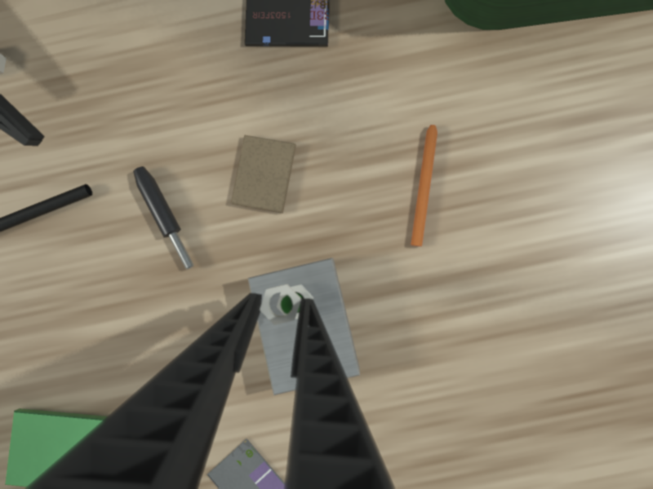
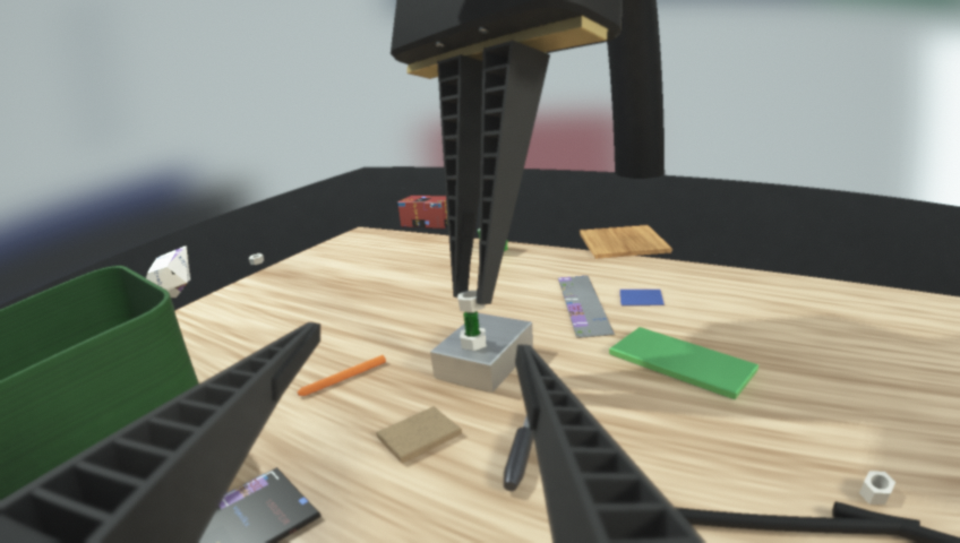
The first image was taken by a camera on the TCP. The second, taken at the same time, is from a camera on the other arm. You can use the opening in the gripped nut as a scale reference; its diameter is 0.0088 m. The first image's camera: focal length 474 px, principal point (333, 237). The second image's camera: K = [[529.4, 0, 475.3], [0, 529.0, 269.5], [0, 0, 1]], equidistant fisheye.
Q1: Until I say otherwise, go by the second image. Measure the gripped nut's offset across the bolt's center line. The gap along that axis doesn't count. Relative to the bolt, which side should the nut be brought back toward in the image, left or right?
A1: Left

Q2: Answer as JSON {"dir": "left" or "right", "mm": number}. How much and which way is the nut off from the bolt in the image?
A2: {"dir": "right", "mm": 1.4}

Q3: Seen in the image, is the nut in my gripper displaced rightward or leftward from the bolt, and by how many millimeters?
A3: Rightward, 1.4 mm

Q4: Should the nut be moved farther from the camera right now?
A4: Yes

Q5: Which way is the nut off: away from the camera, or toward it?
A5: toward
